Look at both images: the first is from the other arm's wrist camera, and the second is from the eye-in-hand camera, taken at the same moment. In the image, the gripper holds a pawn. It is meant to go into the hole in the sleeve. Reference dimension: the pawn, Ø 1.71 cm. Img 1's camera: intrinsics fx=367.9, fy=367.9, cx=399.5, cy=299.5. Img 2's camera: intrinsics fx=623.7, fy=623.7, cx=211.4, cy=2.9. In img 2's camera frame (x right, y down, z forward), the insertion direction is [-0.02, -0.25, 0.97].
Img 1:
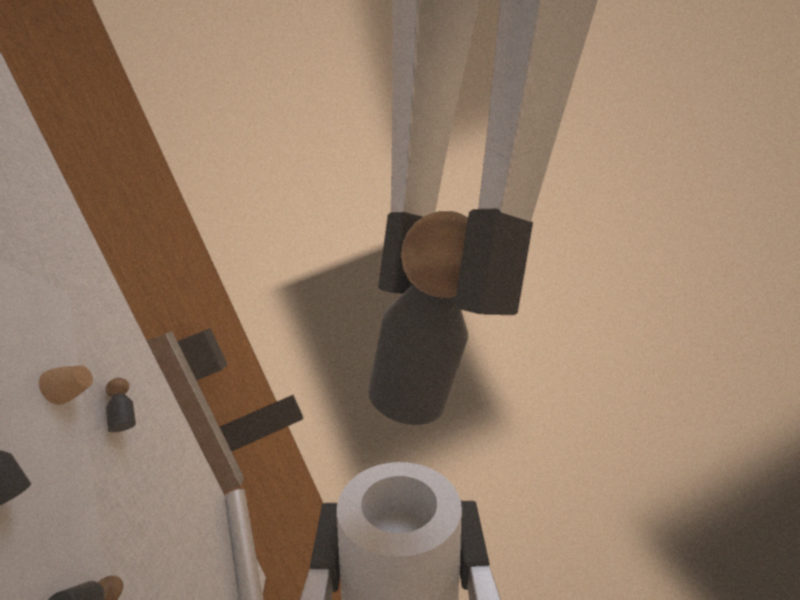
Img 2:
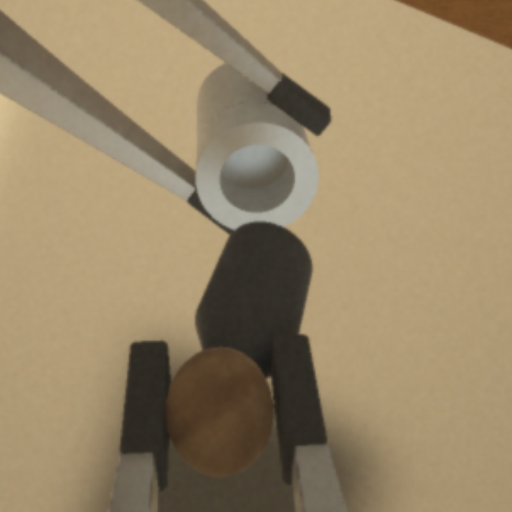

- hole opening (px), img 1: (399, 501)
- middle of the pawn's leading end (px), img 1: (406, 396)
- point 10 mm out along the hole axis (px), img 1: (398, 463)
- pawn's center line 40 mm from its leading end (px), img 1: (454, 216)
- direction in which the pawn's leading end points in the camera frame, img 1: [-0.20, 0.88, 0.43]
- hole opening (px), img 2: (257, 179)
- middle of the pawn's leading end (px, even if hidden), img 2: (268, 259)
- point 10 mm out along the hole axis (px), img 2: (261, 203)
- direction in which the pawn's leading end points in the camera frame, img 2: [0.29, -0.27, 0.92]
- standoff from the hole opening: 25.4 mm
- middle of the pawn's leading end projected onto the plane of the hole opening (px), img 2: (256, 187)
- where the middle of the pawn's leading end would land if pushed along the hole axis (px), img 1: (407, 497)
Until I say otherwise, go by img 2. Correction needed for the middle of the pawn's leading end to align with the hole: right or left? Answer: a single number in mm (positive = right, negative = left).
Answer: 0.5
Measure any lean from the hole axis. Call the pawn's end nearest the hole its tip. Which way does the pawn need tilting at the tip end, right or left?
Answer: Left
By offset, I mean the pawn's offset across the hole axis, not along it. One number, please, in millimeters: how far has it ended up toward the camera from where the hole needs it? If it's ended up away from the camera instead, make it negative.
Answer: -2.1 mm
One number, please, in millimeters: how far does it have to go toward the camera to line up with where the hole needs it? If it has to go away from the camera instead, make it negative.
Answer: +2.1 mm
